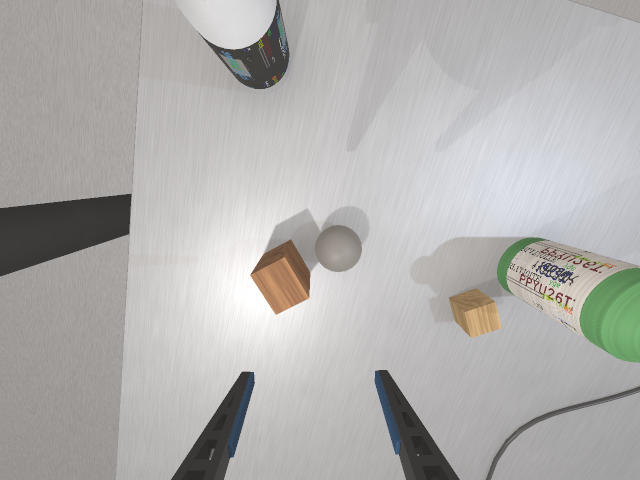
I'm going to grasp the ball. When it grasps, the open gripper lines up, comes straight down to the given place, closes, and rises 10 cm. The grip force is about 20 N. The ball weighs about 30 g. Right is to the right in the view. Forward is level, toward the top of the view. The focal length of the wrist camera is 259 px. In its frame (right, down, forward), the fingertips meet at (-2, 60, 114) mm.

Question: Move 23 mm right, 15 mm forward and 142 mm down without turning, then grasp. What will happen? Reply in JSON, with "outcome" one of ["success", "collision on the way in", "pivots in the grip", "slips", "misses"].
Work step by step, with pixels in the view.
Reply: Open fingertips: (311, 250) and (366, 250)
Their height above the table: 28 mm
Way in: clear.
The fingers overlap it by 18 mm from their tips.
Width at the pads: 43 mm
Once gripped, the pads press on it about 10° from head-on.
Weight: about 30 g
Center of mass: (338, 248), 1 mm horizontally from the middle of where it's gripped
The pads can hold that.
Answer: {"outcome": "success"}

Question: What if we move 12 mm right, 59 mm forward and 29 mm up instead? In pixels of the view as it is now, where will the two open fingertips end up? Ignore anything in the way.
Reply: (262, 276) and (452, 275)

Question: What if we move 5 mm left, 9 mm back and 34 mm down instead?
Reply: (260, 345) and (352, 344)

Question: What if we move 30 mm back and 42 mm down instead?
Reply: (272, 366) and (357, 365)
